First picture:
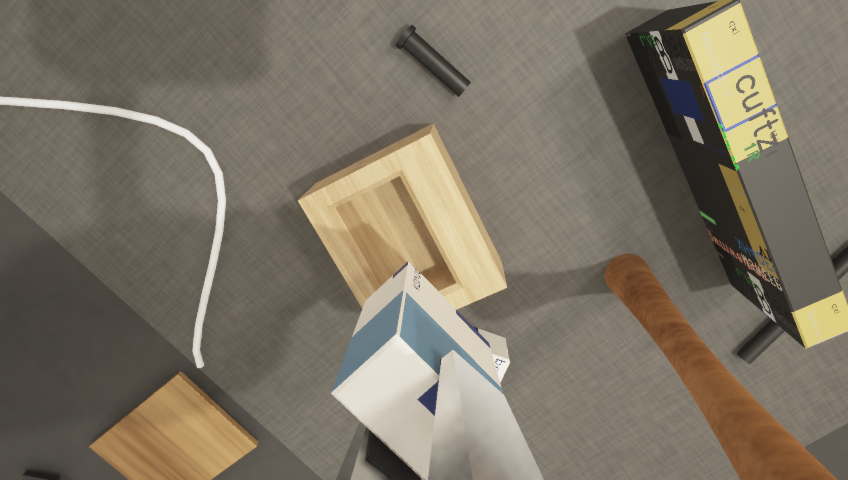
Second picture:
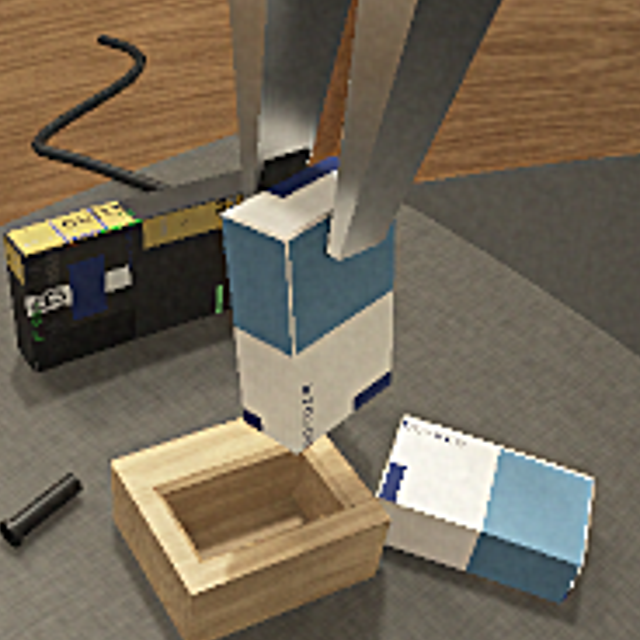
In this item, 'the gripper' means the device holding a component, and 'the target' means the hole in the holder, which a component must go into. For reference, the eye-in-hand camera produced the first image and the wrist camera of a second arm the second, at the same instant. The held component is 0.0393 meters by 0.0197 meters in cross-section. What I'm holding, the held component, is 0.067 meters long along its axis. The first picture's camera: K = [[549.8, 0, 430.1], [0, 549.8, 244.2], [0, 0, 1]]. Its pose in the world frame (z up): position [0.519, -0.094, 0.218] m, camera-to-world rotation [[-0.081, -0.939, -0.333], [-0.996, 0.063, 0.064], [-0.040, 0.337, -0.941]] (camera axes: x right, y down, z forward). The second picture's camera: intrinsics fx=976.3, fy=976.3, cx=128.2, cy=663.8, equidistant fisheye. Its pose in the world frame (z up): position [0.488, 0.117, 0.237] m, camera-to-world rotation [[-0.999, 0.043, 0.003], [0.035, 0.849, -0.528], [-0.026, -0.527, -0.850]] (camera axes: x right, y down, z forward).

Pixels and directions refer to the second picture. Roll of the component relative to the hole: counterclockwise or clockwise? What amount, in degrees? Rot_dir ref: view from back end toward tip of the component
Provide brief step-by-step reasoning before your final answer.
Across its tip, its midline runs from (295, 390) to (343, 418)
Matched to the hole, that would run from (302, 386) to (336, 422)
So it's rolled about 17° counterclockwise
=> Counterclockwise, 17°
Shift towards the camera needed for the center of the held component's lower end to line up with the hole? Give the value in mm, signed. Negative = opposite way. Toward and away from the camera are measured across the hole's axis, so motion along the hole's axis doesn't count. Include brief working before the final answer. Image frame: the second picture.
The second picture: tip at (319, 404), hole at (254, 496)
The first picture: tip at (427, 321), hole at (396, 248)
Let g be the gap along the axis, d the offset away from the second picture's camera, and s the offset to the right in the second picture
s ≈ 14.6 mm
In the second picture it looks 27.8 mm out along the axis: 0.67 g + 0.74 d - 0.03 s = 27.8
In the first picture it looks 16.8 mm across the axis (right is positive): 0.99 d + 0.12 s = 16.8
Solving: g = 25.4 mm, d = 15.2 mm
=> 15.2
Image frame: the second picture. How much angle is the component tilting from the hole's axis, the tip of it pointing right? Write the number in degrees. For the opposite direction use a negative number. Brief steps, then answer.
Tip at (319, 404)
50 mm back along its center line: (313, 252)
If it were straight, that would be at (341, 256)
The difference has a component of 28.9 px left
At about 4.12 px/mm, that's 28.9 / 4.12 = 7.0 mm
Its back end leans asin(7.0 / 50) = 8° that way, so its tip points right
=> 8
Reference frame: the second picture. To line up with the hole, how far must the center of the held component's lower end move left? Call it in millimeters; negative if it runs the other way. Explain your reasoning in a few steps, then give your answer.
Tip at (319, 404), hole at (254, 496)
Gap along the axis ≈ 25.3 mm
Pushed straight in, it lands at (308, 466)
Its miss has a component of 49.9 px right
Scale that way ≈ 3.42 px/mm
Offset = 49.9 / 3.42 = 14.6 mm
=> 14.6
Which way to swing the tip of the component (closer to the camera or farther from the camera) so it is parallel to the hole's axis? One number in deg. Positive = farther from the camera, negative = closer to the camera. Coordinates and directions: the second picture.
1
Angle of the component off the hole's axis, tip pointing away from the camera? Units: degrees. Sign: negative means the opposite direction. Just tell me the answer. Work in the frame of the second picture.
-1
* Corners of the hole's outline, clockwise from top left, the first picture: (334, 209), (399, 177), (456, 285), (394, 312)
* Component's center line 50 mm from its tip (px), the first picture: (427, 390)
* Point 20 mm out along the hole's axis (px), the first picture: (390, 268)
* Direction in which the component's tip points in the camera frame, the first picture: [0.00, -0.21, 0.98]
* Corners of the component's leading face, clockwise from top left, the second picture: (248, 424), (338, 360), (386, 386), (297, 454)
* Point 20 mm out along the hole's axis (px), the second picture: (259, 447)
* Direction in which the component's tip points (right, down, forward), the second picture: [0.16, 0.56, 0.81]
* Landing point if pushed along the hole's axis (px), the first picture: (430, 289)
